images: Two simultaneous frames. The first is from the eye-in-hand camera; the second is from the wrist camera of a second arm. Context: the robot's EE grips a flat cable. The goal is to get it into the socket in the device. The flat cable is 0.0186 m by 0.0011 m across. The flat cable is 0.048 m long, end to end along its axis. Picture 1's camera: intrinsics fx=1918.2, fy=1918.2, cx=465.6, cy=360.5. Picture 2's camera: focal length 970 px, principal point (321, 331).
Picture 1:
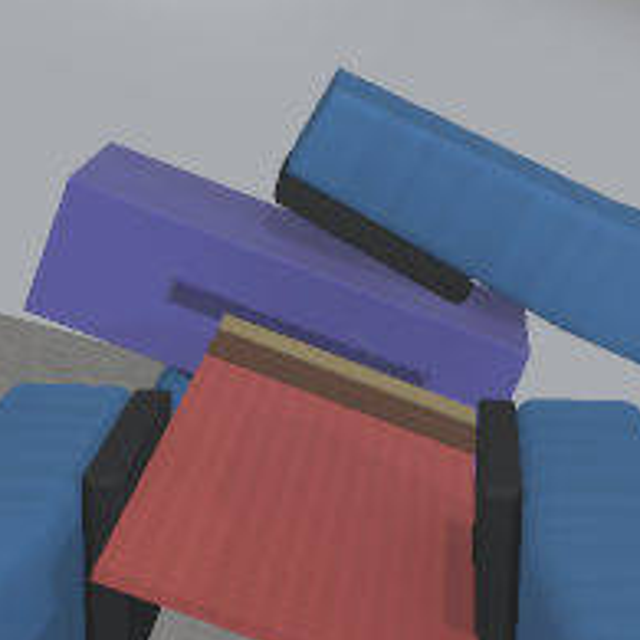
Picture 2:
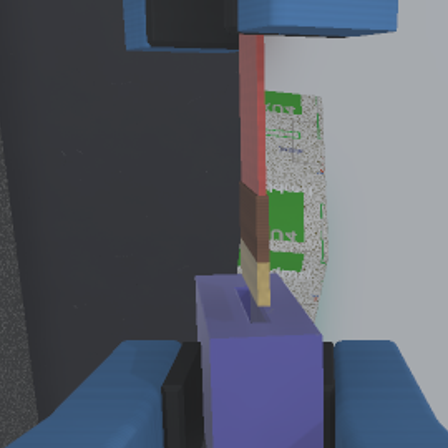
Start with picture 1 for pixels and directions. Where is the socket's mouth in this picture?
(297, 340)
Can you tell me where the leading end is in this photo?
(348, 368)
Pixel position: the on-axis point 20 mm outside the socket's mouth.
(268, 424)
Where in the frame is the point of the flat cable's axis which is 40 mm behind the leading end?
(299, 581)
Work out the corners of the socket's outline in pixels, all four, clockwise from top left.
(173, 281), (426, 378), (418, 398), (166, 302)
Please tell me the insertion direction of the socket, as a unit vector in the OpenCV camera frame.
[0.00, -0.27, 0.96]
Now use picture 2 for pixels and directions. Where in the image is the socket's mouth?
(250, 303)
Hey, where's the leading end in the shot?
(254, 288)
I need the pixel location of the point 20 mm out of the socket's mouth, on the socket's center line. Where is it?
(245, 107)
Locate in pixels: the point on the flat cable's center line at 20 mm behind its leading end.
(250, 82)
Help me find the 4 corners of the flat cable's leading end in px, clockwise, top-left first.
(241, 273), (251, 273), (270, 305), (257, 306)
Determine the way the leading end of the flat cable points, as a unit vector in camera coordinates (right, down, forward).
[0.00, 0.97, 0.22]
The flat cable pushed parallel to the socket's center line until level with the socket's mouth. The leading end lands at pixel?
(254, 310)
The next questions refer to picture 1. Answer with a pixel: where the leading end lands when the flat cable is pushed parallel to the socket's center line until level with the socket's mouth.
(350, 360)
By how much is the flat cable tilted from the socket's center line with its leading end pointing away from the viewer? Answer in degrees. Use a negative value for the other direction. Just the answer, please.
0.4
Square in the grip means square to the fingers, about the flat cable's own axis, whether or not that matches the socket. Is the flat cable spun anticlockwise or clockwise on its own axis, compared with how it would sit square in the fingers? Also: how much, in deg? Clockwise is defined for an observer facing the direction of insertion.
clockwise, 19.8°
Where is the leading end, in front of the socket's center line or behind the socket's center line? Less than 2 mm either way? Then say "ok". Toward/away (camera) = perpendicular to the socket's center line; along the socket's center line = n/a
ok
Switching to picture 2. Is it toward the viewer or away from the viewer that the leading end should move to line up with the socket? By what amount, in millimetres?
away, 4.0 mm
